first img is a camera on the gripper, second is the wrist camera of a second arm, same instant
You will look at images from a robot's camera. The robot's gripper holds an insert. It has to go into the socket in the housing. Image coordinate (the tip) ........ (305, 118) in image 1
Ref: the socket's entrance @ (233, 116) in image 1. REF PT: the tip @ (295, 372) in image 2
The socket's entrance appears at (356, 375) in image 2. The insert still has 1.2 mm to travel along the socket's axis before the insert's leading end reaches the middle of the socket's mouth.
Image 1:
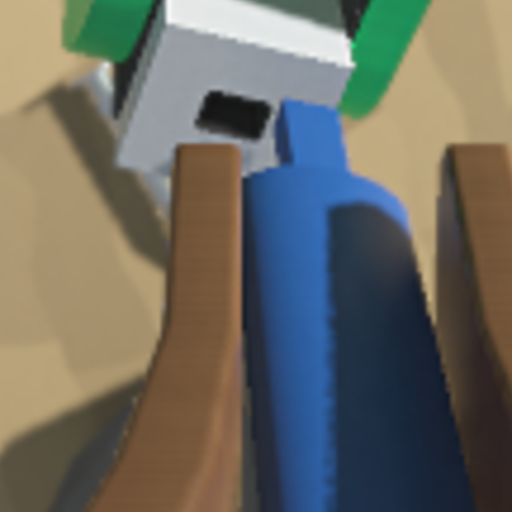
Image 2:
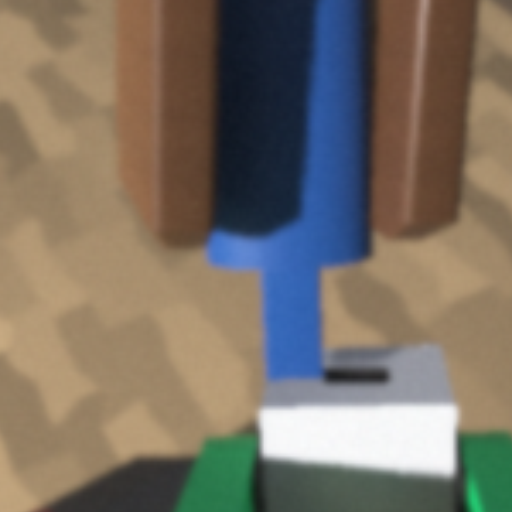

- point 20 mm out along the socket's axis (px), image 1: (253, 315)
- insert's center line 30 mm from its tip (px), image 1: (359, 449)
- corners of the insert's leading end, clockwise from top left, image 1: (282, 96), (339, 108), (328, 139), (271, 127)
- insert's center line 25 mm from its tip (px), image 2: (282, 62)
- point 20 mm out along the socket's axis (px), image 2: (351, 138)
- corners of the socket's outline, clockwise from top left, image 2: (325, 368), (387, 366), (389, 382), (325, 383)
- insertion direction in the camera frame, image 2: [0.03, 0.95, 0.31]
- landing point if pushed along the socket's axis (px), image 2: (295, 386)
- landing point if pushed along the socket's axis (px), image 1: (303, 107)

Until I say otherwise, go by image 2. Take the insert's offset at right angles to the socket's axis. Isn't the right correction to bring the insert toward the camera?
No

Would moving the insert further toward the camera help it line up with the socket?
No

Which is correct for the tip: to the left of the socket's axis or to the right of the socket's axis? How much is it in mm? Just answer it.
left, 5 mm

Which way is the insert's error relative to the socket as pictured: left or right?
Left

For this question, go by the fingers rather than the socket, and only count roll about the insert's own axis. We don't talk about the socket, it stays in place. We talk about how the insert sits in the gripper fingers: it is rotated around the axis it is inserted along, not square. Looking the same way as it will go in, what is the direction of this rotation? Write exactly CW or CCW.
CW

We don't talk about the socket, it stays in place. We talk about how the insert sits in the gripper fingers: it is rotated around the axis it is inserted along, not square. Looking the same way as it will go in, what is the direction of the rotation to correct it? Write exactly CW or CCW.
CCW
